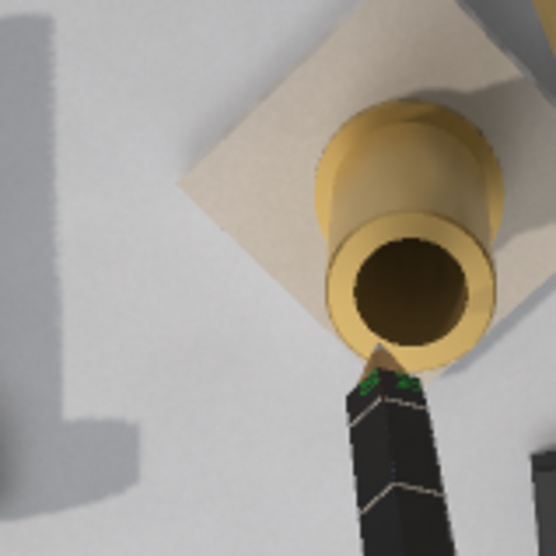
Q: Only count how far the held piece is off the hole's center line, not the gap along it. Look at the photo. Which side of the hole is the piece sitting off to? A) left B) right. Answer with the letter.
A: A

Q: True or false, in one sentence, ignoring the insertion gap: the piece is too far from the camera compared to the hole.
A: True, it is too far from the camera.

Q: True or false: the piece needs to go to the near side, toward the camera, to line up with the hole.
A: True

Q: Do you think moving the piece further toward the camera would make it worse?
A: No

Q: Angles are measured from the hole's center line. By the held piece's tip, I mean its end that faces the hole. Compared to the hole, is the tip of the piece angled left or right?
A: Left.

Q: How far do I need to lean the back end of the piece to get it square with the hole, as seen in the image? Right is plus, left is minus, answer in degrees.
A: -3°
